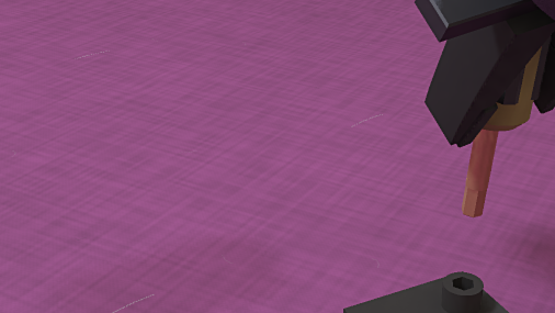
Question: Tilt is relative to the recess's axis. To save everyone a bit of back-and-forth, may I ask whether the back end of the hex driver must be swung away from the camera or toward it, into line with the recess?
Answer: Toward
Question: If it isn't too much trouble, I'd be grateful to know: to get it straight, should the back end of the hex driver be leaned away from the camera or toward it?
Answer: Toward
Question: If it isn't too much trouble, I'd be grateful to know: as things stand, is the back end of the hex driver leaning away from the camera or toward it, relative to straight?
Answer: Away
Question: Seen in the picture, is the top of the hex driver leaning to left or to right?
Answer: right
